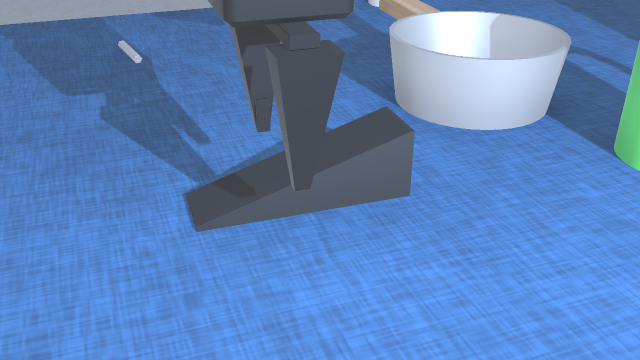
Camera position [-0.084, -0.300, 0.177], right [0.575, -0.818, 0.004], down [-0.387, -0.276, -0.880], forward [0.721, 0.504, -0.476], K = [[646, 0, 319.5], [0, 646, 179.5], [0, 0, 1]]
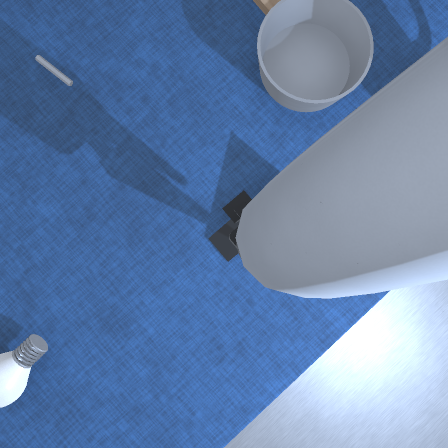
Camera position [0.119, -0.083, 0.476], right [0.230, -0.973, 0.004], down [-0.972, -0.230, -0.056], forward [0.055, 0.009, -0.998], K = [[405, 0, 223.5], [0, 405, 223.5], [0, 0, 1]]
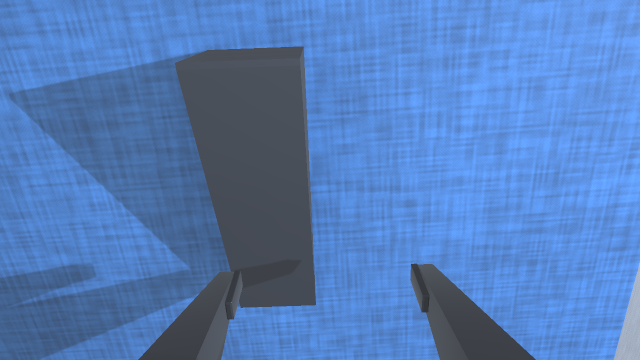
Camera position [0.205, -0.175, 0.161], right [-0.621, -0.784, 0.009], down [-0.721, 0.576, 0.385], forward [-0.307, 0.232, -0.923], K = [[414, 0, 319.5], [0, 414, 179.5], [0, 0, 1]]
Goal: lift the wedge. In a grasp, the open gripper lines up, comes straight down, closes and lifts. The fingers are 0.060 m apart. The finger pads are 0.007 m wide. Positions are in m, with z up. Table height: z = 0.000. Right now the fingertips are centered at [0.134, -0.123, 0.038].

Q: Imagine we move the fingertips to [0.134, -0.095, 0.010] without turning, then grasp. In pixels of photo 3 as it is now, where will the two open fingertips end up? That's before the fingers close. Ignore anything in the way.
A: [205, 274] and [342, 269]

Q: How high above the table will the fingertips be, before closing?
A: 0.010 m

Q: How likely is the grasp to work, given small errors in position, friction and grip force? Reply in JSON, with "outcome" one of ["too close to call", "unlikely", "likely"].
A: {"outcome": "too close to call"}

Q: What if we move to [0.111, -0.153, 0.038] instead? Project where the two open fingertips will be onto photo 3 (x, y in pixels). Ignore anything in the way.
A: [346, 276] and [514, 270]

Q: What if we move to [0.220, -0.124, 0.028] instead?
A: [65, 82] and [254, 74]
